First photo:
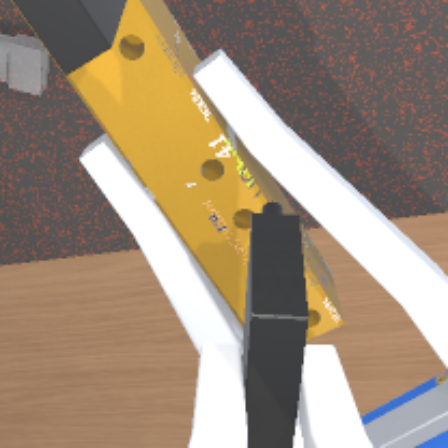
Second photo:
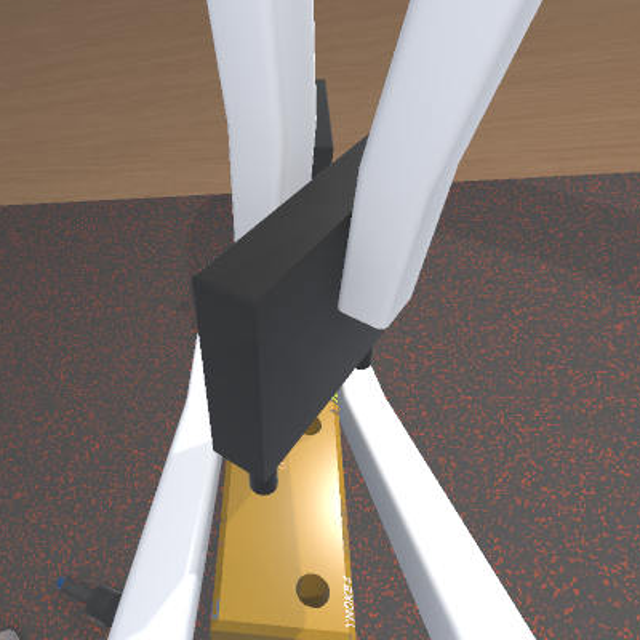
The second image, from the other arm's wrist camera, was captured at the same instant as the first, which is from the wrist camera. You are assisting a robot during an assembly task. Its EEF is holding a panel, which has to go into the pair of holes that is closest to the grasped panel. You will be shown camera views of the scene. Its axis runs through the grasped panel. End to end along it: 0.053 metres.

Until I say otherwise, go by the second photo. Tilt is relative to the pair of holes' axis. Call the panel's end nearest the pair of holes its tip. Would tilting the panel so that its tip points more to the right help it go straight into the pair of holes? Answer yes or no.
no

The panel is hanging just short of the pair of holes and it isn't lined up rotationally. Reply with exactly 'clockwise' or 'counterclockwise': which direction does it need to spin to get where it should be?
counterclockwise

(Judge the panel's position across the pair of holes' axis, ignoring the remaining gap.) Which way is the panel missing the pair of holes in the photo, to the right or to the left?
It's missing it to the left.

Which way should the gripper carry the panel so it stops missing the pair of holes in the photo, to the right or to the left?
It should carry it to the right.

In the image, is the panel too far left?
Yes

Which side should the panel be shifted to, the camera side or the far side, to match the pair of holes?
The camera side, 9.1 mm.

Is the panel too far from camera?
Yes
